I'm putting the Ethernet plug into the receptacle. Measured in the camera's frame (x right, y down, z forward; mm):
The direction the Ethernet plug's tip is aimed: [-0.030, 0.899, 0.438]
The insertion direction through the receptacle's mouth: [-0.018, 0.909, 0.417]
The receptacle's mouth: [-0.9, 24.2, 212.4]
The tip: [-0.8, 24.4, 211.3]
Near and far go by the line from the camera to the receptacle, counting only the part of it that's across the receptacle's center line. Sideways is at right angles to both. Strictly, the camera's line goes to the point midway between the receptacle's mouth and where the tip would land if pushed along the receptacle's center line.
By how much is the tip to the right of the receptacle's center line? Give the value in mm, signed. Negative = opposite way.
0
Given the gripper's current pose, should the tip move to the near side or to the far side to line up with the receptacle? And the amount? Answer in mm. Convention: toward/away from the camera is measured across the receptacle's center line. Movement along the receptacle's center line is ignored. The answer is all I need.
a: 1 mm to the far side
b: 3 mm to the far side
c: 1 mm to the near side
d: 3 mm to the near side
a
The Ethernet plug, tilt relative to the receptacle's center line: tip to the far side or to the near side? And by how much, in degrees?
Far side, 1°
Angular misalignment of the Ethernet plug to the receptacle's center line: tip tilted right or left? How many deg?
Left, 1°
